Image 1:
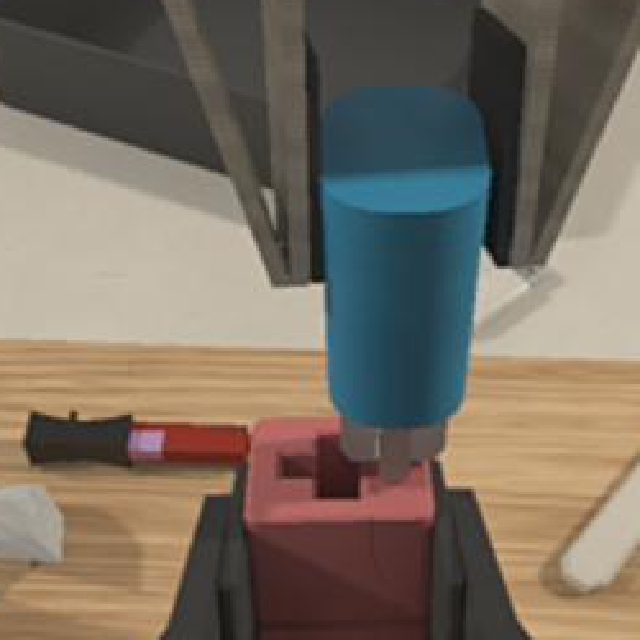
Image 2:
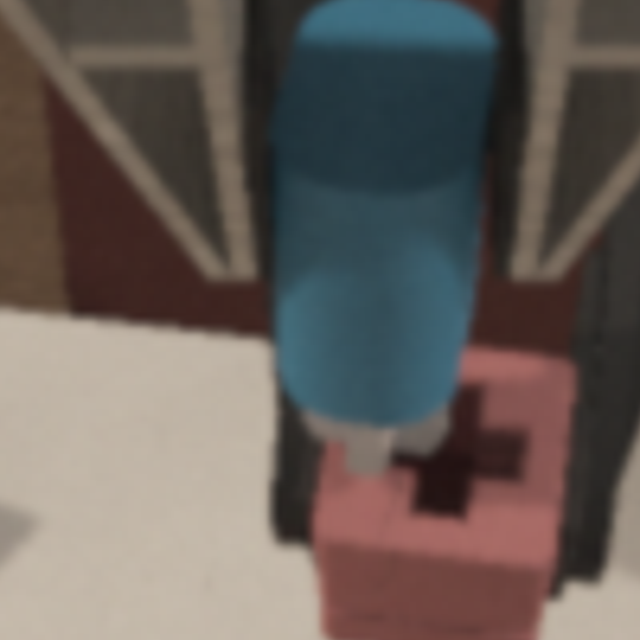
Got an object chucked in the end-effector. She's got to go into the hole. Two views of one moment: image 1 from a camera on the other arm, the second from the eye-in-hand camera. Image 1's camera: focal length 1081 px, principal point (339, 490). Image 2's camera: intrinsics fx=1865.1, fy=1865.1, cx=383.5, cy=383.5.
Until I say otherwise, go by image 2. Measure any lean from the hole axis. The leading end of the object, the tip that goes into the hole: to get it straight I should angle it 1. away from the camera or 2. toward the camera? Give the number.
1
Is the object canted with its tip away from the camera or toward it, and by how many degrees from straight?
Tip toward the camera, 11°
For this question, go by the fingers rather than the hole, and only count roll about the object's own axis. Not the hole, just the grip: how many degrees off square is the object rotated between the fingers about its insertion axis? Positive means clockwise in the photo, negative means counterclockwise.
9°
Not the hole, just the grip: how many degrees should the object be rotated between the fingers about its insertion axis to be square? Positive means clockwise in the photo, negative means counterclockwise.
-9°
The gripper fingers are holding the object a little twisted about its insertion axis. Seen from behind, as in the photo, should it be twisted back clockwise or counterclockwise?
Counterclockwise
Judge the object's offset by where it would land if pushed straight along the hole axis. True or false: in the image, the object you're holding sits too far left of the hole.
True
